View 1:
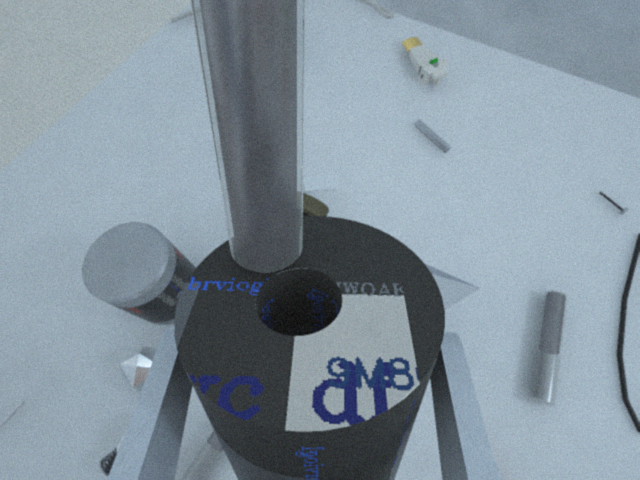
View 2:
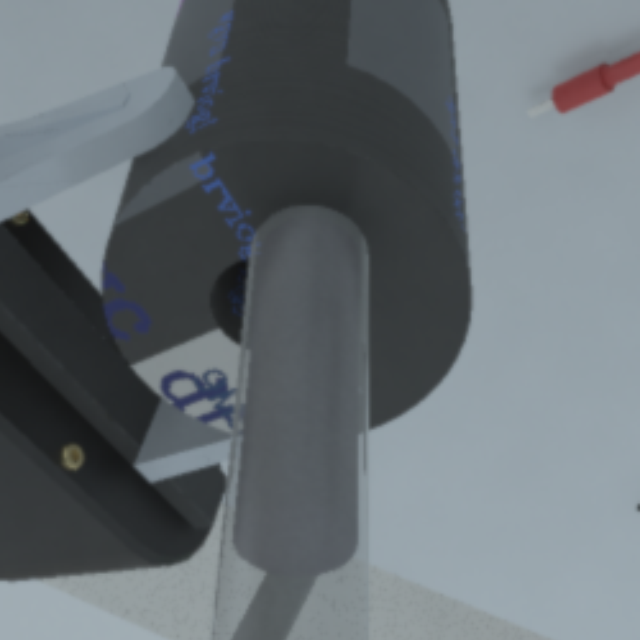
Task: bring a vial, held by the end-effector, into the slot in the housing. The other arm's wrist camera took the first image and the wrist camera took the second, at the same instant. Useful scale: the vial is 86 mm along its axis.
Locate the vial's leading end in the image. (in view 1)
[267, 249]
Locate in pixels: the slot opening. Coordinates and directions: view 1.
[299, 299]
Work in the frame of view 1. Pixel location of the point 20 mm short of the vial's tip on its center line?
[261, 172]
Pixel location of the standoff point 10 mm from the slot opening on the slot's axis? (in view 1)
[296, 265]
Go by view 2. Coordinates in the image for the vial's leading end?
[309, 251]
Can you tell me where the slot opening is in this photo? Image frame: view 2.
[270, 307]
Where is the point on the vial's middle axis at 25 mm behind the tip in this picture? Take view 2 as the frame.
[302, 385]
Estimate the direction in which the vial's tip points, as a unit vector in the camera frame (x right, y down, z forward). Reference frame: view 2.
[0.04, -0.83, 0.56]
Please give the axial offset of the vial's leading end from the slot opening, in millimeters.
3.6
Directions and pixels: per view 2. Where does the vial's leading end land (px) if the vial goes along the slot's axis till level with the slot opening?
[310, 236]
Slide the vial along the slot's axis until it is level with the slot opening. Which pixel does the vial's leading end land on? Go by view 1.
[268, 260]
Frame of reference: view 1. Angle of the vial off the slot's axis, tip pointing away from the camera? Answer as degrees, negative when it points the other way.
+0.9
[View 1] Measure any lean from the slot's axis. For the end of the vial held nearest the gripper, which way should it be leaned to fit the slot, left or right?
left
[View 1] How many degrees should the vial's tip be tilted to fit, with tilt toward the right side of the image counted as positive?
3.1°
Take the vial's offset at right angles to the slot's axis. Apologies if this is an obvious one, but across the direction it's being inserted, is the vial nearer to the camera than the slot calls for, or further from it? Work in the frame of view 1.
further
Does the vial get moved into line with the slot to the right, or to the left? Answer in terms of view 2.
left
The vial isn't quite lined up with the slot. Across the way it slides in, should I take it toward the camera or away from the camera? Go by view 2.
away
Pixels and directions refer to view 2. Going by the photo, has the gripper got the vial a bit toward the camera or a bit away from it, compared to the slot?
A bit toward the camera, 13.1 mm.
